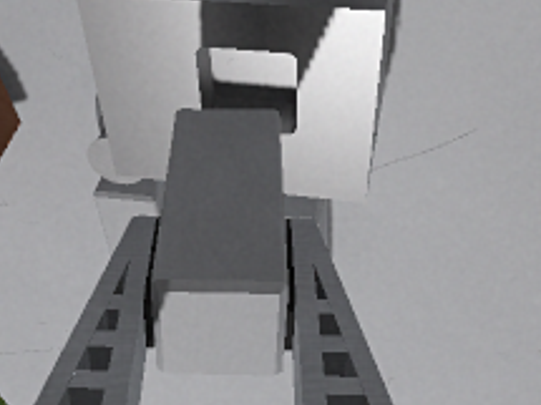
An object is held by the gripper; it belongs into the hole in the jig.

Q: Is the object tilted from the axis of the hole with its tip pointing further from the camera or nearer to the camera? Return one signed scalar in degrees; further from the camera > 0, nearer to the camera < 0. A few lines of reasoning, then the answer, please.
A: Tip at (227, 150)
30 mm back along its center line: (222, 260)
If it were straight, that would be at (184, 281)
The difference has a component of 26.1 px nearer to the camera
At about 4.04 px/mm, that's 26.1 / 4.04 = 6.5 mm
Its back end leans asin(6.5 / 30) = 13° that way, so its tip points further from the camera
=> +13
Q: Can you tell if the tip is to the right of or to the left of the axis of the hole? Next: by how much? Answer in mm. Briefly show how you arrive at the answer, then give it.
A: Tip at (227, 150), hole at (247, 92)
Gap along the axis ≈ 17.0 mm
Pushed straight in, it lands at (247, 90)
Its miss has a component of 0.8 px to the left
Scale that way ≈ 5.29 px/mm
Offset = 0.8 / 5.29 = 0.2 mm
=> 0.2 mm left
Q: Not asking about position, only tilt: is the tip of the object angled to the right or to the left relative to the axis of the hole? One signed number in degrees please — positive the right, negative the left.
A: -8
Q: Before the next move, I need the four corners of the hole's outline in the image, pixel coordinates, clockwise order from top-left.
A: (194, 46), (297, 54), (296, 135), (203, 126)
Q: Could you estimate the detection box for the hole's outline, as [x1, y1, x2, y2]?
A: [194, 46, 297, 135]
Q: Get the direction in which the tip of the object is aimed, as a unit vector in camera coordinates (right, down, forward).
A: [0.05, -0.65, 0.76]
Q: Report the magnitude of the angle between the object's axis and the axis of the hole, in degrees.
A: 15
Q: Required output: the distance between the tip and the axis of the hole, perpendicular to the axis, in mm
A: 0.5
